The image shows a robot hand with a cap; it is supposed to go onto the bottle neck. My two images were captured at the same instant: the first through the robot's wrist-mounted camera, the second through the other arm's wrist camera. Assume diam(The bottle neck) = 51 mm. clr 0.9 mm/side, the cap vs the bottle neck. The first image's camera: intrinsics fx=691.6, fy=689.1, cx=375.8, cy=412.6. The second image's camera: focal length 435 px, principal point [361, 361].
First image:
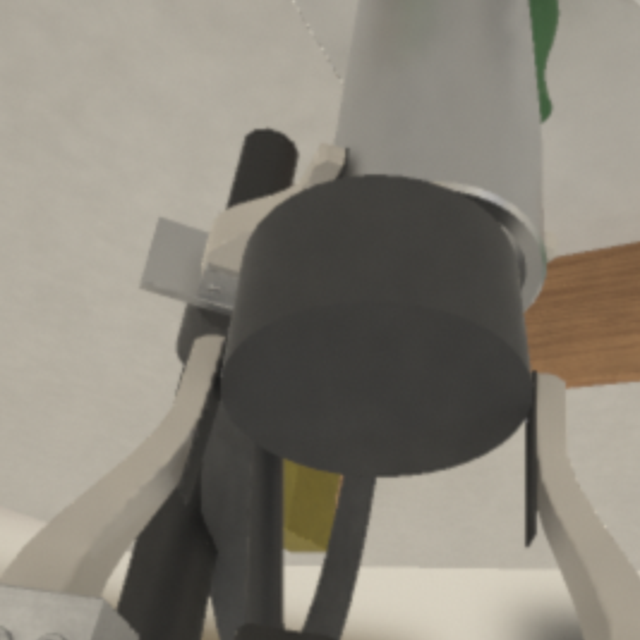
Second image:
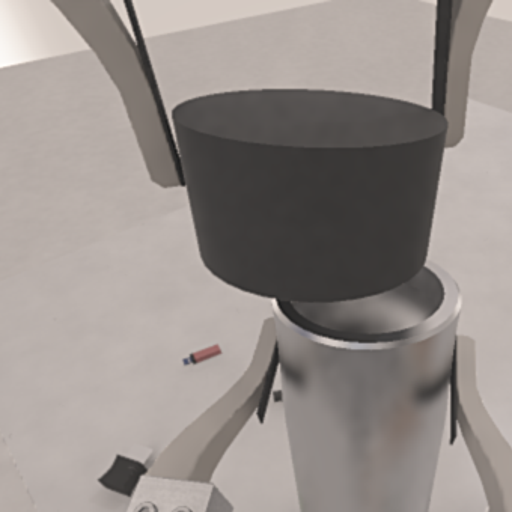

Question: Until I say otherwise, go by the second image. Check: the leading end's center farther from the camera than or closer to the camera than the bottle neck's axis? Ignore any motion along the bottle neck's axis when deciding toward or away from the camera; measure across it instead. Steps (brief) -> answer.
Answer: The second image: leading end at [316, 243], bottle neck at [366, 287]
The first image: leading end at [379, 287], bottle neck at [432, 277]
Let g be the gap along the axis, d the offset away from the second image's camera, and s the offset to the right in the second image
s ≈ -12.9 mm
In the second image it looks 11.1 mm out along the axis: 0.86 g + 0.51 d + 0.03 s = 11.1
In the first image it looks 2.3 mm out along the axis: 0.71 g - 0.67 d + 0.21 s = 2.3
Solving: g = 10.9 mm, d = 4.1 mm
So: farther
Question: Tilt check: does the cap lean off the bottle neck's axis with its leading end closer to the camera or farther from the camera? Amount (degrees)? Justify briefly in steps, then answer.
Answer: Leading end at [316, 243]
30 mm back along its center line: [313, 112]
If it were straight, that would be at [307, 112]
The difference has a component of 0.2 px farther from the camera
At about 1.01 px/mm, that's 0.2 / 1.01 = 0.2 mm
Its tail end leans asin(0.2 / 30) = 0° that way
So: 0°
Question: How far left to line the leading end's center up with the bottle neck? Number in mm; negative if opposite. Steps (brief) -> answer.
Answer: Leading end at [316, 243], bottle neck at [366, 287]
Gap along the axis ≈ 11.0 mm
Pushed straight on, it lands at [318, 280]
Its miss has a component of 47.4 px left
Scale that way ≈ 3.67 px/mm
Offset = 47.4 / 3.67 = 12.9 mm
So: -12.9
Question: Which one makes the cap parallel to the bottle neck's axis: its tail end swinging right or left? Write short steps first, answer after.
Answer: Leading end at [316, 243]
30 mm back along its center line: [313, 112]
If it were straight, that would be at [307, 112]
The difference has a component of 6.7 px right
At about 4.66 px/mm, that's 6.7 / 4.66 = 1.4 mm
Its tail end leans asin(1.4 / 30) = 3° that way, so its leading end points left
So: left
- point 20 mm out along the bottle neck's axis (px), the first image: [430, 345]
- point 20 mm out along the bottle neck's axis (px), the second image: [367, 214]
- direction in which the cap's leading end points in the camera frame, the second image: [-0.05, 0.77, 0.64]
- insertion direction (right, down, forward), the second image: [0.00, 0.76, 0.65]
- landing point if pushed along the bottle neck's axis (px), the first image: [382, 250]
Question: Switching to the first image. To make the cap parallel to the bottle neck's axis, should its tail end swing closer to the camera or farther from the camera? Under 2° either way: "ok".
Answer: ok
